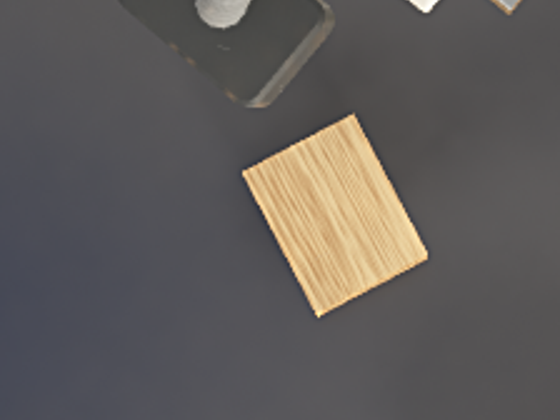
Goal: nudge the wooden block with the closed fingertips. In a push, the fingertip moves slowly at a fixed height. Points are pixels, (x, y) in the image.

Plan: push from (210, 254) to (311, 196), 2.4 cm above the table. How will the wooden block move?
It slides, and turns clockwise by about 20° (seen from above).

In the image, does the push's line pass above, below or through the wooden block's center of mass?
Above it

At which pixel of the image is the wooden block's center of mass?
(335, 216)
